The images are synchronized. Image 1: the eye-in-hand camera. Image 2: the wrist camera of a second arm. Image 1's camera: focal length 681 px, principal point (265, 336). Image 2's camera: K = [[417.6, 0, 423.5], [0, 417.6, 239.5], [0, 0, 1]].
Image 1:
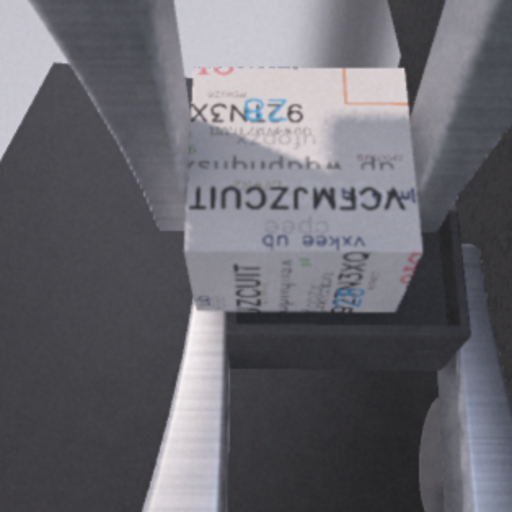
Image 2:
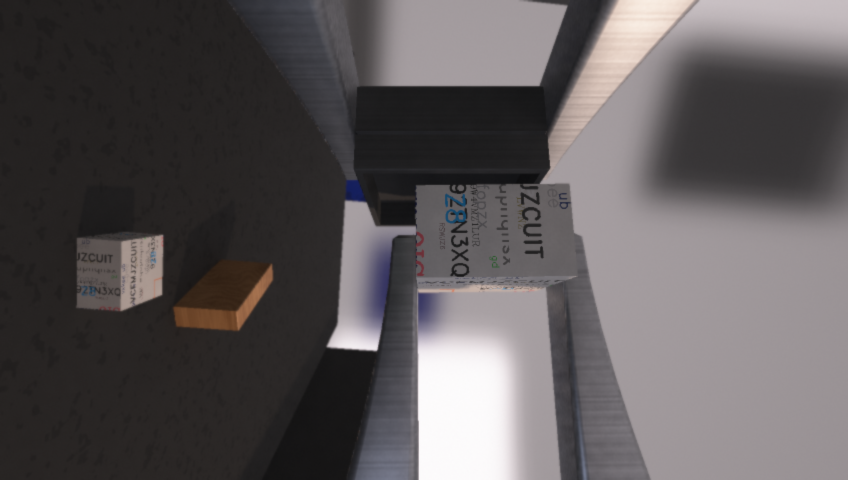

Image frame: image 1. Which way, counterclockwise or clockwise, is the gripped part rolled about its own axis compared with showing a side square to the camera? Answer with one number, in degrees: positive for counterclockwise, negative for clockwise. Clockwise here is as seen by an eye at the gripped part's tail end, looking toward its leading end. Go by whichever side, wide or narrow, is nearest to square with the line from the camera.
5.2
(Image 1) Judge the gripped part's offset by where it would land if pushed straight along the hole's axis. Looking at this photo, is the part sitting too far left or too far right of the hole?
It's sitting too far left.
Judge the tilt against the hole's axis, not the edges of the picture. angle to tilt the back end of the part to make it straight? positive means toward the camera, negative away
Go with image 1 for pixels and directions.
+2.5°
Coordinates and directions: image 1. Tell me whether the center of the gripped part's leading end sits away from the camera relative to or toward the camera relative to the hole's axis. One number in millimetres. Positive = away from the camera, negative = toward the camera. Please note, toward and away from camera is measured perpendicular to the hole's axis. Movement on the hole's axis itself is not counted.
-3
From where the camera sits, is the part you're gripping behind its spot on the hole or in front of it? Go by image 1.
In front
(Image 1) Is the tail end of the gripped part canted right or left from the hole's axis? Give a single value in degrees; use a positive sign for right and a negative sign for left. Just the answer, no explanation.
-1.1
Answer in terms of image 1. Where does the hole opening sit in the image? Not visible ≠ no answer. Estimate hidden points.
(344, 225)
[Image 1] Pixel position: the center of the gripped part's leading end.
(294, 225)
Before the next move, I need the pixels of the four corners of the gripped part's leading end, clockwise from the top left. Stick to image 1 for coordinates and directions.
(203, 148), (383, 149), (396, 312), (196, 311)
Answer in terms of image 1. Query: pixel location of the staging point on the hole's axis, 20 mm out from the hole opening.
(359, 169)
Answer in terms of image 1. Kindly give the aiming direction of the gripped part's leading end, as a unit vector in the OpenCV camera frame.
[-0.01, 0.39, 0.92]
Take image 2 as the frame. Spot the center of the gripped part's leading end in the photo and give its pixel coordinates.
(482, 206)
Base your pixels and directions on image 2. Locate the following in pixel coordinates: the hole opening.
(446, 203)
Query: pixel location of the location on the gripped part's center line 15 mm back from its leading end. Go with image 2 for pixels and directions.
(484, 257)
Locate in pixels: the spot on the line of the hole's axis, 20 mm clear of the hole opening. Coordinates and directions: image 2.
(447, 270)
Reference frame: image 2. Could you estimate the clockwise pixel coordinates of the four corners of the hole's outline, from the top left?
(362, 173), (540, 173), (506, 225), (380, 225)
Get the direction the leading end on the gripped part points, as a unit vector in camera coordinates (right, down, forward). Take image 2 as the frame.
[-0.01, -0.98, 0.21]
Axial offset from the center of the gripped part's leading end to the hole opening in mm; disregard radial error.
1 mm
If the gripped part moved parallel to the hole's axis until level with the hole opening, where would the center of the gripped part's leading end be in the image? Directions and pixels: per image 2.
(481, 202)
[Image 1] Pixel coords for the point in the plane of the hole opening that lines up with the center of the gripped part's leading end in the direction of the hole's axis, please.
(294, 228)
